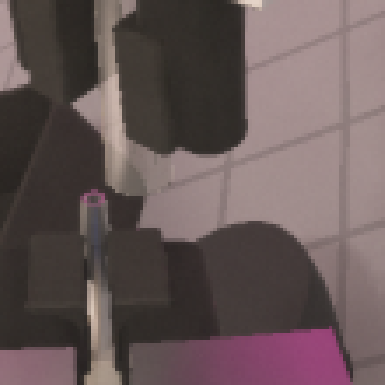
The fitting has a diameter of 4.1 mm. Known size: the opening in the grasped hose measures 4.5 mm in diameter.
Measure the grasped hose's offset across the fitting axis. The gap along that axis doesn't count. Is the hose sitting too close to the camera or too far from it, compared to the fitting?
Too far

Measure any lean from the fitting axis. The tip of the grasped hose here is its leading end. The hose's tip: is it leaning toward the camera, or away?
toward

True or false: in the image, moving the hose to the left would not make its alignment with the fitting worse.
True
